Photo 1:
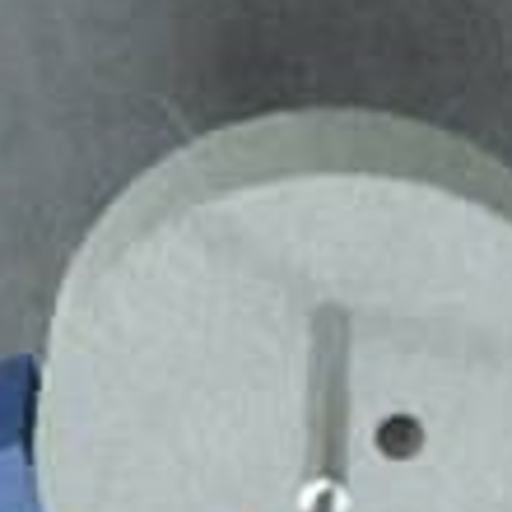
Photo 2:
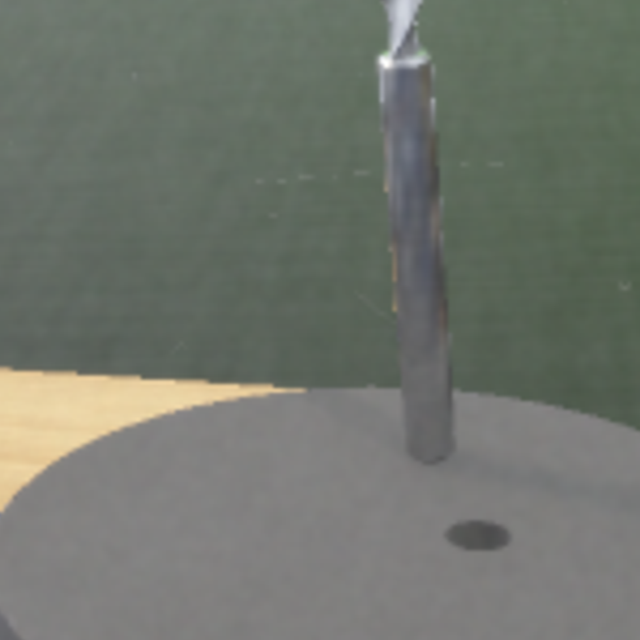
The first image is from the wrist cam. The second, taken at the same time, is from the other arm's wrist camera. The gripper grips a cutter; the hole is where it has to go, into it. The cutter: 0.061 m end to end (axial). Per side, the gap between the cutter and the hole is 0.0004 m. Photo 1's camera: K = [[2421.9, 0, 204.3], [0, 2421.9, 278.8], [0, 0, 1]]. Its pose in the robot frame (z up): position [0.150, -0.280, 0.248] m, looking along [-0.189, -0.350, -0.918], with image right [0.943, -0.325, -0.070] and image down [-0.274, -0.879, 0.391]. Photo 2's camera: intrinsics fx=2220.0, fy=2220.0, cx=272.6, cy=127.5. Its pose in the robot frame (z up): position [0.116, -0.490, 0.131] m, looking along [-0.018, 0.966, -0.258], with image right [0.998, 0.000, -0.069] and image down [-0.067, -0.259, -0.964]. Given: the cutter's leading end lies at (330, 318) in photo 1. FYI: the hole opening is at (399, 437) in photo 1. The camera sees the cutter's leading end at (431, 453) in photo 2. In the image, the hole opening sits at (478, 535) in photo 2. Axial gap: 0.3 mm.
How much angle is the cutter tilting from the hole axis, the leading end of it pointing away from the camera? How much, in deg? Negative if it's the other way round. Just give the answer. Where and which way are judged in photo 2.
4

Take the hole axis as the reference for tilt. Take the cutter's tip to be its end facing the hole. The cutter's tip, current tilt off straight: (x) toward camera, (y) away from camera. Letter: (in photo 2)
y
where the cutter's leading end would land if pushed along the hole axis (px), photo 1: (330, 317)

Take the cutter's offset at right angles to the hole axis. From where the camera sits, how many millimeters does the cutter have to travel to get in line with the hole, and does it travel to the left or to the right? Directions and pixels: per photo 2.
3.1 mm, to the right

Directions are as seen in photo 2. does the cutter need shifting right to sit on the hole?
yes
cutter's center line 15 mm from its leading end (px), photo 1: (327, 413)
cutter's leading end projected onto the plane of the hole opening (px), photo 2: (431, 457)
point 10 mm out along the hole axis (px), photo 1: (409, 493)

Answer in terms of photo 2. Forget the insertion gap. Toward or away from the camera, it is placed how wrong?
Too far away from the camera

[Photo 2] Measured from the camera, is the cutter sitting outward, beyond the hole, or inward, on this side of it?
Outward
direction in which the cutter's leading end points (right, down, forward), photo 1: [0.06, -0.45, 0.89]
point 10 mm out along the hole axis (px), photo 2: (482, 382)
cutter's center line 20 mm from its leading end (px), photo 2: (412, 169)

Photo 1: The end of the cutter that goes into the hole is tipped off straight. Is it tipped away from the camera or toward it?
toward

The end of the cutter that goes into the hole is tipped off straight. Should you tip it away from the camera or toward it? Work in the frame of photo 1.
away
